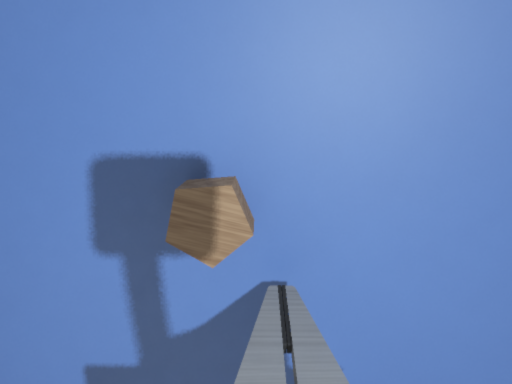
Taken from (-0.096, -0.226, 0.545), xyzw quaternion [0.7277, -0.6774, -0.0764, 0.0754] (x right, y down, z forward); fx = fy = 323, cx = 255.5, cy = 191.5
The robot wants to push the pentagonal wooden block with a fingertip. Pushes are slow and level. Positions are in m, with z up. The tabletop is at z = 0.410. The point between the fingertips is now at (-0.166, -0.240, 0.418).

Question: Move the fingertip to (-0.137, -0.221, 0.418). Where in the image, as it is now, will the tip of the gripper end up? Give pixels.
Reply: (241, 220)

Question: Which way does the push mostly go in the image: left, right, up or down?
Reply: up

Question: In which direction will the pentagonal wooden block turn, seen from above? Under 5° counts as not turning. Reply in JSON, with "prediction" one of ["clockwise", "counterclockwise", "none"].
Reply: {"prediction": "counterclockwise"}
